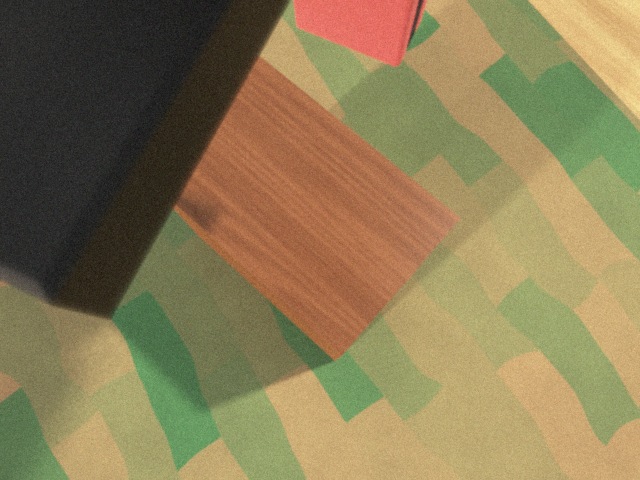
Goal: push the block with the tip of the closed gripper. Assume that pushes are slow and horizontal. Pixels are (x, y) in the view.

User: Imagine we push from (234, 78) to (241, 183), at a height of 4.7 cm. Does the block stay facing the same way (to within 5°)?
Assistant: No
